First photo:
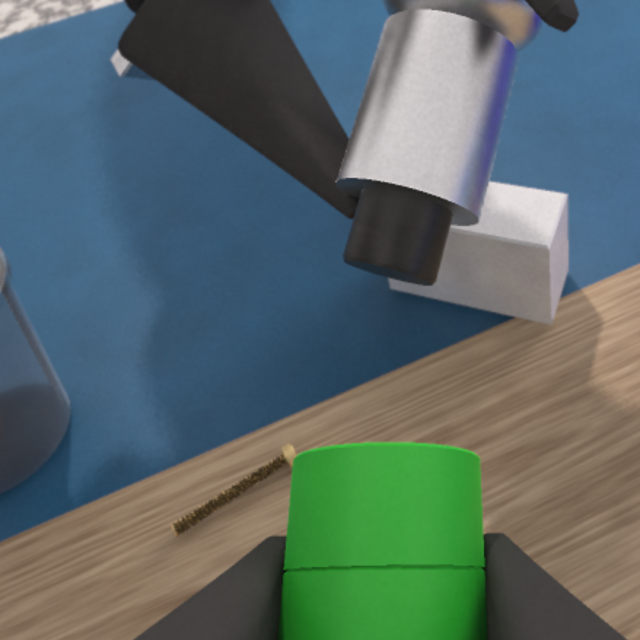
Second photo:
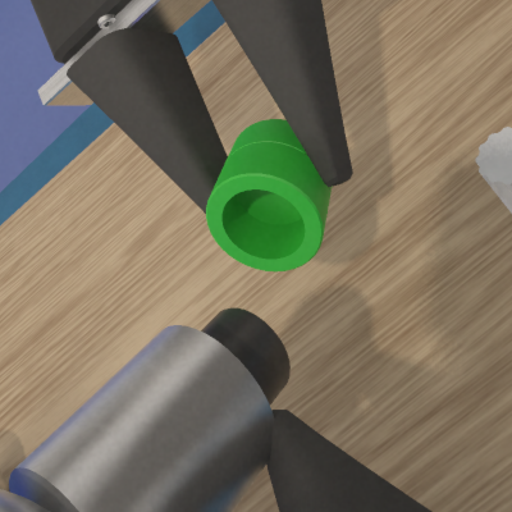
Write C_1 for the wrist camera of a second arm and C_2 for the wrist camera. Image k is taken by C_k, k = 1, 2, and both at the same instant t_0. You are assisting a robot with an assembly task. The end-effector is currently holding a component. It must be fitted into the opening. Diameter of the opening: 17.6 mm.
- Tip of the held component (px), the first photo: [388, 273]
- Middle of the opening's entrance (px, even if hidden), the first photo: [387, 458]
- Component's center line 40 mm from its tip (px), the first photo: [449, 51]
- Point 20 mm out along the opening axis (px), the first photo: [390, 314]
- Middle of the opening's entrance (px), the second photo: [262, 225]
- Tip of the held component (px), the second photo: [252, 346]
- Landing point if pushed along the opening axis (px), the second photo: [280, 240]
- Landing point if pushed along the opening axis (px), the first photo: [383, 464]

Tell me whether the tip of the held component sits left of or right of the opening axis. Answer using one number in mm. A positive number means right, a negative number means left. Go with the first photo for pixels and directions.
-0.5

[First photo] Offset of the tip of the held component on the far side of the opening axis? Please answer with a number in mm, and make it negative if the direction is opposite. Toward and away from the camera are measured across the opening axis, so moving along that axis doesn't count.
+4.9

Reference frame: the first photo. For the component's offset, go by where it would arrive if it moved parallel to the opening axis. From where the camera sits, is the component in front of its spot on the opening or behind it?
behind

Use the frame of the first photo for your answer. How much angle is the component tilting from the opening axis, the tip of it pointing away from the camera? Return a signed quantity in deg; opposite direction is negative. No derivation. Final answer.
+16

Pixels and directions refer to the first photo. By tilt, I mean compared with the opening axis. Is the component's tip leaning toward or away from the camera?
It's leaning away from the camera.

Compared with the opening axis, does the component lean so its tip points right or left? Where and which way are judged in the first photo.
Left

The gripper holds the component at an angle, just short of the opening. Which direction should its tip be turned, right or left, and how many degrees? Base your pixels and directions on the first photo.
Right, 14 degrees
